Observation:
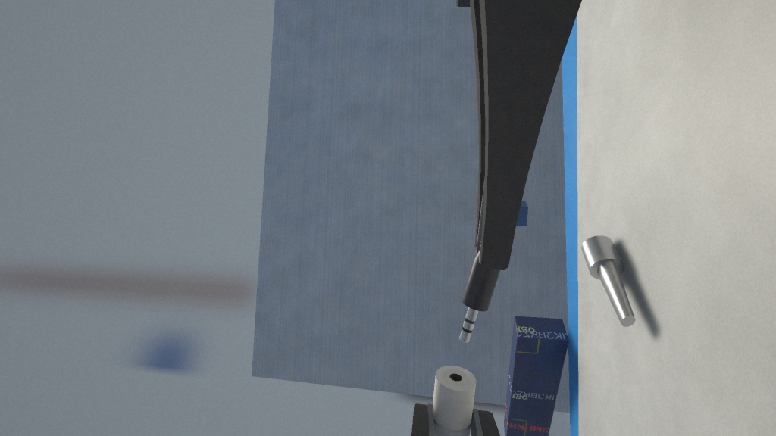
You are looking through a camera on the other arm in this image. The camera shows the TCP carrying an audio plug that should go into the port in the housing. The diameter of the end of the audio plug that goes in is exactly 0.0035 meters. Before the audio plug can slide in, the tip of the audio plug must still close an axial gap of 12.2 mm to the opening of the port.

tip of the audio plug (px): (463, 340)
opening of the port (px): (455, 377)
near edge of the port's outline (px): (455, 381)
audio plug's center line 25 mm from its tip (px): (484, 275)
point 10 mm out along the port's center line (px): (458, 351)
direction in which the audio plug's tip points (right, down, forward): [-0.23, 0.95, 0.19]
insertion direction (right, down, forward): [-0.07, 0.98, 0.18]
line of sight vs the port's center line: 56 degrees
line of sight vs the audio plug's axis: 64 degrees
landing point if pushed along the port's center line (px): (460, 372)
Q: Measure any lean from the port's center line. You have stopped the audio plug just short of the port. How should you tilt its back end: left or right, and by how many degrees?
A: Left, 10°
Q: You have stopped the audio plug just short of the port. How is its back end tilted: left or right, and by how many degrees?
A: Right, 10°
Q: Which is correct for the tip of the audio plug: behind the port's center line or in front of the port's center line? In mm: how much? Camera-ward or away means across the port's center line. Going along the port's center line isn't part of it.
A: behind, 3.7 mm
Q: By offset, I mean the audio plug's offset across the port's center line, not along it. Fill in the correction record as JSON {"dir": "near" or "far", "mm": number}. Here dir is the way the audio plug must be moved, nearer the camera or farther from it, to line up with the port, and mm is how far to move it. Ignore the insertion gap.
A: {"dir": "near", "mm": 3.7}
